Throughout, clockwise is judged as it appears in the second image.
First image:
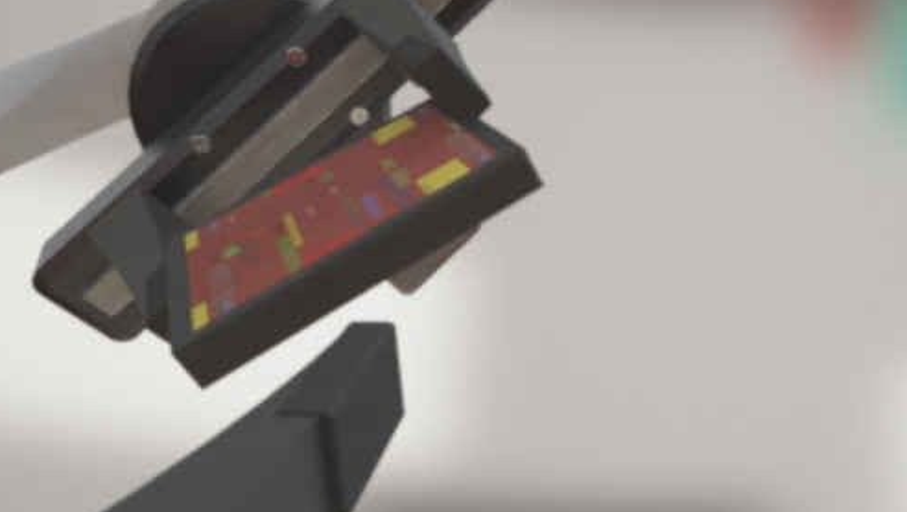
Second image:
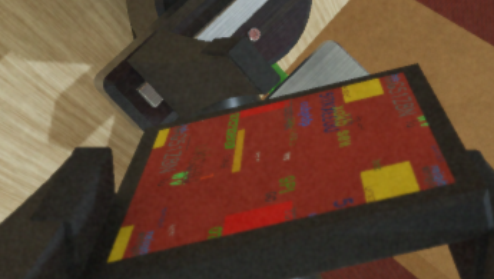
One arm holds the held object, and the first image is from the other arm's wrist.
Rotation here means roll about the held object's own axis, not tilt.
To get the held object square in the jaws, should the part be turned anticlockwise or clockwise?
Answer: Clockwise
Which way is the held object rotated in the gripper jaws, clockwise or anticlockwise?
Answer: Anticlockwise
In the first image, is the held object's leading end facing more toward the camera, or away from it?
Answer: Toward
